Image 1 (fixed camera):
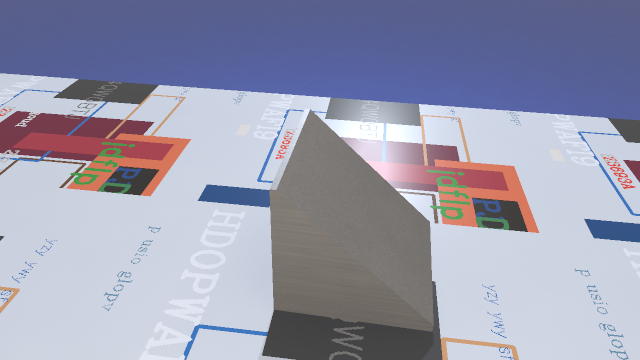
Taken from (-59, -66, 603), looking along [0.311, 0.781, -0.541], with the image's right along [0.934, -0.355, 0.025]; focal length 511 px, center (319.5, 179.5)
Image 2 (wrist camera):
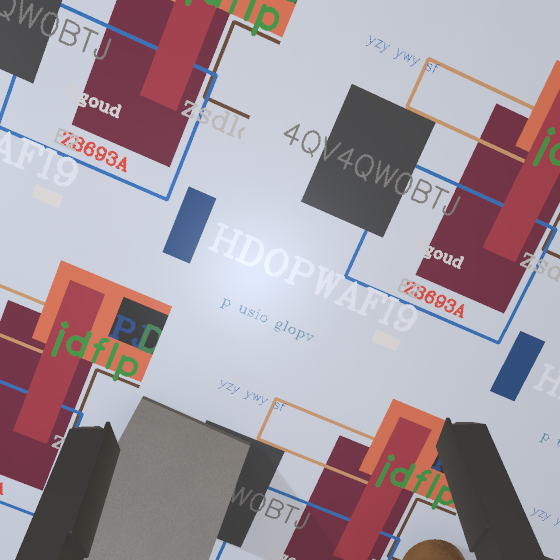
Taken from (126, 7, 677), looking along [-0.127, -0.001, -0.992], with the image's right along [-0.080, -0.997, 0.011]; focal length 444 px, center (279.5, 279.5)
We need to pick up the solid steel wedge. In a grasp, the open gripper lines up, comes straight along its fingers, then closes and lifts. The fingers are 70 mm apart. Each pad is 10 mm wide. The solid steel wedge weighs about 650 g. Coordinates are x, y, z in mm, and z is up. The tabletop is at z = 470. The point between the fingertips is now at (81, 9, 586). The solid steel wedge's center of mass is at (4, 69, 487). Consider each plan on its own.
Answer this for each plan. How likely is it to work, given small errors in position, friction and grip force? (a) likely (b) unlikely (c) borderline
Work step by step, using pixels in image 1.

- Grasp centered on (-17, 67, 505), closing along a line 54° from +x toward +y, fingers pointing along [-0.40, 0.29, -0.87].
Open fingertips: (248, 271) and (315, 152)
Their height above the table: 35 mm
Way in: a finger hits the solid steel wedge at (318, 125).
Answer: b

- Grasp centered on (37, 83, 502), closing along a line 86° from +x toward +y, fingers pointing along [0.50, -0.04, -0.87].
Open fingertips: (374, 120) and (451, 210)
Their height above the table: 32 mm
Way in: clear.
Between the pads: nothing. They close 8 mm to the side of it.
Answer: b
